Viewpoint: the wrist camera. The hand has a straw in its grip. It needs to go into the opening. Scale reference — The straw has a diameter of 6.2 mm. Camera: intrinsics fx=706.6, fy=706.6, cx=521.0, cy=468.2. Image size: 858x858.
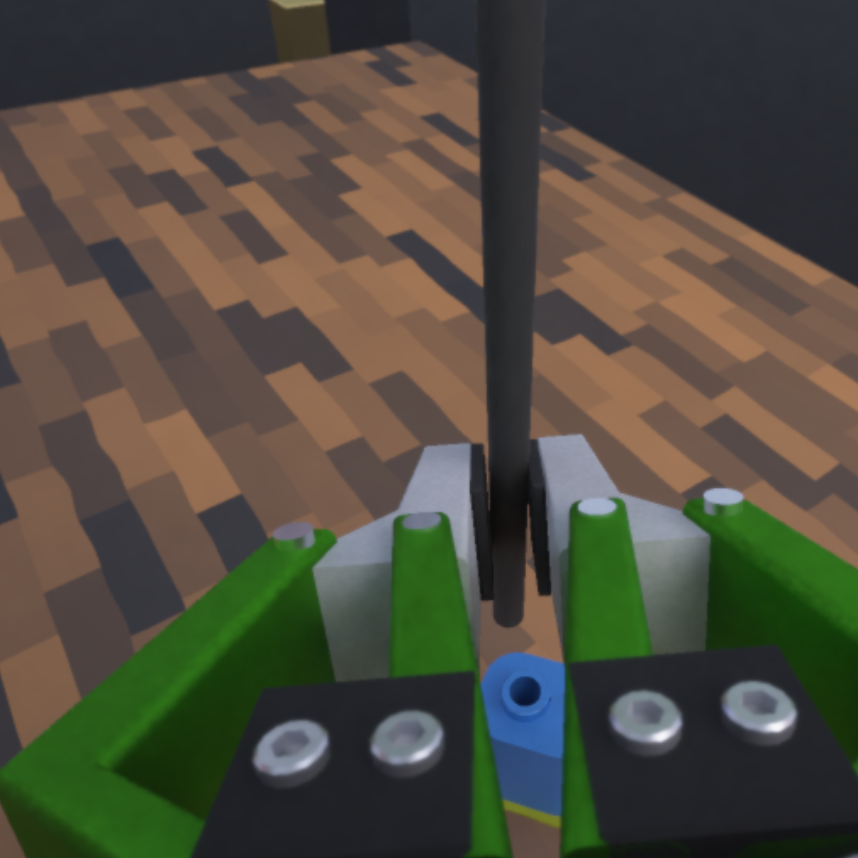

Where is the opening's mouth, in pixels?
(525, 691)
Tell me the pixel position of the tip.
(508, 614)
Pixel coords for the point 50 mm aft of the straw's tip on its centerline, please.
(508, 438)
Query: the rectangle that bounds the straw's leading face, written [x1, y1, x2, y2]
[493, 600, 523, 627]
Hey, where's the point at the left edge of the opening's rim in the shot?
(509, 691)
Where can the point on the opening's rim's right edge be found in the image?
(541, 690)
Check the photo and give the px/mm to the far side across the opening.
4.1
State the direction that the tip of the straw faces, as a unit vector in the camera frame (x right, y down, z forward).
[-0.02, 0.67, 0.75]
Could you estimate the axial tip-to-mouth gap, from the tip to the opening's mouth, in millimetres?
29.2 mm
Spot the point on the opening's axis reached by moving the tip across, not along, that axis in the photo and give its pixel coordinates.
(523, 622)
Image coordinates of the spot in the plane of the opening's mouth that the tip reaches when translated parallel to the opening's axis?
(512, 683)
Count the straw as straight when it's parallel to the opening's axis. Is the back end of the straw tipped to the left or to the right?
right
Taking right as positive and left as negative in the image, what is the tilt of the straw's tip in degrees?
-1.6°
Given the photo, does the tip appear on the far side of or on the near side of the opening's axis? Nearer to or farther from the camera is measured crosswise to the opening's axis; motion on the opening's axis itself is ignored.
far side
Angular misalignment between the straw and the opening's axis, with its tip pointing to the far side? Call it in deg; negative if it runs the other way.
+2.2
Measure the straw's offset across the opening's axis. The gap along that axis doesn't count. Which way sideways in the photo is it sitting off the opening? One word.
left
